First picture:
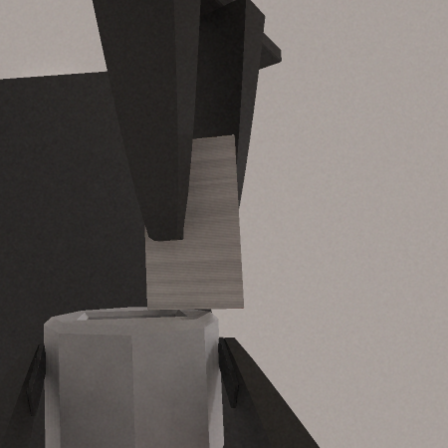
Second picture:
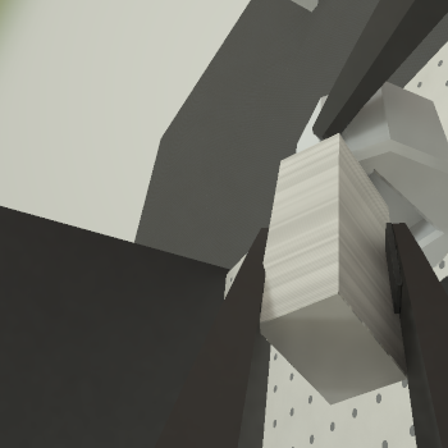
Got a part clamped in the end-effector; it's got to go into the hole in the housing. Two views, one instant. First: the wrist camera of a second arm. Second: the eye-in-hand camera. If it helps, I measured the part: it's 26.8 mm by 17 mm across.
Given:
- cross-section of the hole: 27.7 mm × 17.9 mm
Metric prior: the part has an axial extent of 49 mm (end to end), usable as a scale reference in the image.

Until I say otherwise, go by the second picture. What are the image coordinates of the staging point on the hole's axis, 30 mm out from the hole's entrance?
(393, 312)
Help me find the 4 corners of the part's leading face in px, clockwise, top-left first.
(280, 160), (338, 132), (388, 205), (333, 229)
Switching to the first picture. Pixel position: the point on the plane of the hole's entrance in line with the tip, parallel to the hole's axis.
(196, 312)
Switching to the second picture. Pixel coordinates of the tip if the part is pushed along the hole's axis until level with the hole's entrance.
(335, 180)
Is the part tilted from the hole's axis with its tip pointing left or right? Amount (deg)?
1° right
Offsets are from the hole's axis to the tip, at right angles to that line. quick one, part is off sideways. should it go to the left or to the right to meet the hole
to the right
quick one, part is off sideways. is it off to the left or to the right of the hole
to the left
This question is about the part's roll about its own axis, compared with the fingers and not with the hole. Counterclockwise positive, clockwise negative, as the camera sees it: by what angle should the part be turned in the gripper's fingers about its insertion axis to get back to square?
-29°
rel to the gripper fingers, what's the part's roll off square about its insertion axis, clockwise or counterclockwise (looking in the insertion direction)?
counterclockwise
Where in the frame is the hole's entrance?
(381, 222)
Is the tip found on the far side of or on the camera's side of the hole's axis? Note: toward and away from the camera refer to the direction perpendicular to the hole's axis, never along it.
Camera's side
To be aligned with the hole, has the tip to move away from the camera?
Yes
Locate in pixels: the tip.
(335, 183)
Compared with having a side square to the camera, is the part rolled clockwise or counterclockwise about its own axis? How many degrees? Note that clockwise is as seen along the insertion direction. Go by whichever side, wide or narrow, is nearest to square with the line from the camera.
30° counterclockwise
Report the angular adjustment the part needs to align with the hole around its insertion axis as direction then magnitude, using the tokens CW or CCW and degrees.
CCW 13
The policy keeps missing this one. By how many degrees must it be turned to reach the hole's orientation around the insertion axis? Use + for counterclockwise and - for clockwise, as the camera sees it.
13°
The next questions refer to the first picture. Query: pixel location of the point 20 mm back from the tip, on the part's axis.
(193, 240)
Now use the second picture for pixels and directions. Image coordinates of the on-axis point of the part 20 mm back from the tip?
(335, 238)
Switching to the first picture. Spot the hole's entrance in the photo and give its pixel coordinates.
(131, 314)
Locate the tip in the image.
(196, 307)
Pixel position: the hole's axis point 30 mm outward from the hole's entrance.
(128, 214)
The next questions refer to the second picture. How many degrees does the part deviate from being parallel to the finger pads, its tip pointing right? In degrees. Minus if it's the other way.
2
